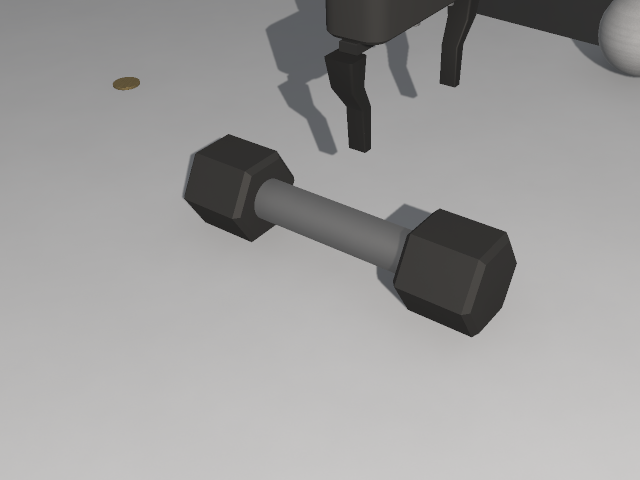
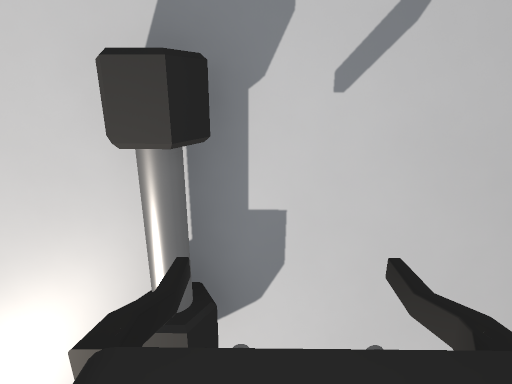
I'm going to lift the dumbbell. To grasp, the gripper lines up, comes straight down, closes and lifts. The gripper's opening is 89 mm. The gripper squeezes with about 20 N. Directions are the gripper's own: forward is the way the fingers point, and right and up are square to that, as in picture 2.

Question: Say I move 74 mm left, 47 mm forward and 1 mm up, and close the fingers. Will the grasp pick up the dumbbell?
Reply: Yes

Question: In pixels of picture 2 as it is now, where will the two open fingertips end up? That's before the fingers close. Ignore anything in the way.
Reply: (83, 223) and (231, 223)
